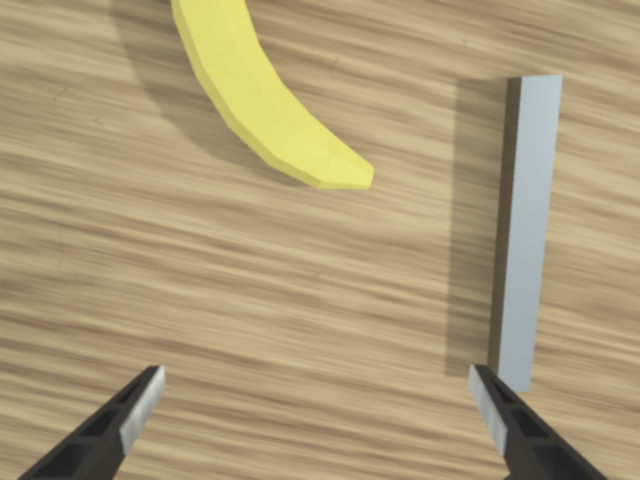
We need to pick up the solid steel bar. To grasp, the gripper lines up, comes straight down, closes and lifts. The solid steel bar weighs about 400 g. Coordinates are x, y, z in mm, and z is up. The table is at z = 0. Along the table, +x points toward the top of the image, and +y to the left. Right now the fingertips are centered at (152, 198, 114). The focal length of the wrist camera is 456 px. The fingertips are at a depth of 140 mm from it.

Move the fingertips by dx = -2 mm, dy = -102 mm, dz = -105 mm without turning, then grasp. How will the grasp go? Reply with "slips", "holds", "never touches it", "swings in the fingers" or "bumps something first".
holds

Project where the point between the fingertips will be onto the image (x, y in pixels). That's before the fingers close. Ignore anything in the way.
(519, 264)
